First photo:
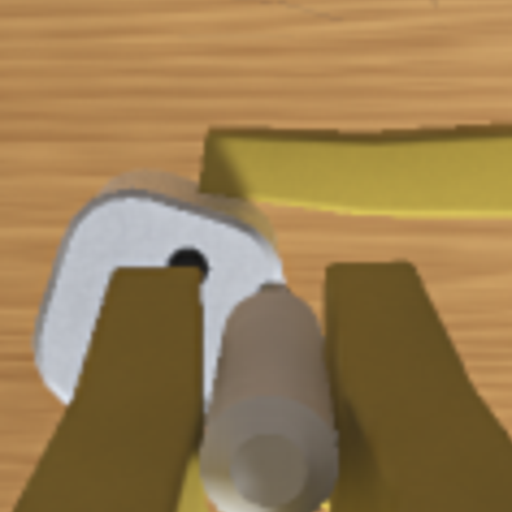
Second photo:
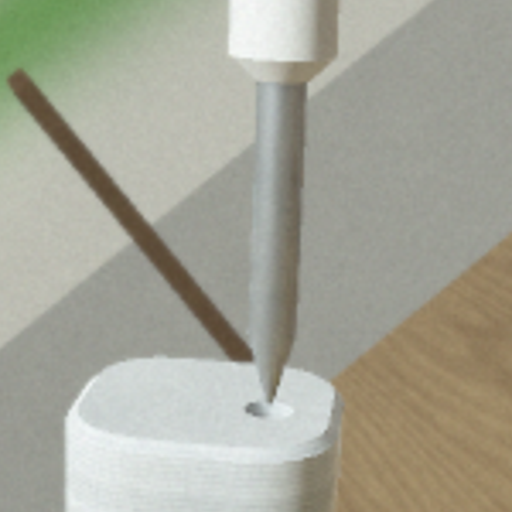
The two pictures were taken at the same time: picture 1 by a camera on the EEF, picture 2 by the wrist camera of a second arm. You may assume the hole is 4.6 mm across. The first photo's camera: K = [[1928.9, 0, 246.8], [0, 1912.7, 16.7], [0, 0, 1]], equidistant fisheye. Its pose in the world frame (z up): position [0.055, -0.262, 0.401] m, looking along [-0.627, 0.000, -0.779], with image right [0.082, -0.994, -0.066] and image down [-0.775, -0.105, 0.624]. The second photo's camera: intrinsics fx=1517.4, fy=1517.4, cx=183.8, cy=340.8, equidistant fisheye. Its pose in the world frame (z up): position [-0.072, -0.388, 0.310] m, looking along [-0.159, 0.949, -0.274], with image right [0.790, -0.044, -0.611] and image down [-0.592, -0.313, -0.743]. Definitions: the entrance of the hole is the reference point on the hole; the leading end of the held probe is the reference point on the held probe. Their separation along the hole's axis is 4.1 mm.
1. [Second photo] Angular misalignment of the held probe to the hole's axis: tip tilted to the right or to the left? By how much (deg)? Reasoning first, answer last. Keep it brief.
Tip at (269, 402)
30 mm back along its center line: (283, 51)
If it were straight, that would be at (286, 52)
The difference has a component of 3.3 px to the left
At about 12.43 px/mm, that's 3.3 / 12.43 = 0.3 mm
Its back end leans asin(0.3 / 30) = 1° that way, so its tip points to the right
So: 1 degree right
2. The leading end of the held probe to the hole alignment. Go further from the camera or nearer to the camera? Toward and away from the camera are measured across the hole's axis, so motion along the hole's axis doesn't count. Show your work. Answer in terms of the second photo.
Tip at (269, 402), hole at (268, 409)
Gap along the axis ≈ 4.1 mm
Pushed straight in, it lands at (266, 447)
Its miss has a component of 37.2 px nearer to the camera
Scale that way ≈ 4.08 px/mm
Offset = 37.2 / 4.08 = 9.1 mm
So: Further
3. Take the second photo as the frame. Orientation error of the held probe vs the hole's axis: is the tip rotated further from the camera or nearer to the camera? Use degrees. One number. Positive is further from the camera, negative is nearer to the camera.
-1
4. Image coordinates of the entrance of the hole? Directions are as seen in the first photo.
(187, 268)
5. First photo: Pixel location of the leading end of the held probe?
(273, 292)
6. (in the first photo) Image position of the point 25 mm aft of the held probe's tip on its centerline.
(272, 330)
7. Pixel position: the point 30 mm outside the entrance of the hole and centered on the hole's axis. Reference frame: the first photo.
(177, 308)
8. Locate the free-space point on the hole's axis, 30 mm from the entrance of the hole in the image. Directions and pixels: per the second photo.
(284, 85)
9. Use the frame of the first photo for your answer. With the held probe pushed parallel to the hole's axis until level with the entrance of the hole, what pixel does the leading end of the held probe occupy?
(272, 287)
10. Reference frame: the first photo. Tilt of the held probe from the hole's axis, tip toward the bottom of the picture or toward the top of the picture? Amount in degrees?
0 degrees
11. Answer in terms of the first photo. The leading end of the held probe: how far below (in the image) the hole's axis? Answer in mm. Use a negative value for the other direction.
2.0
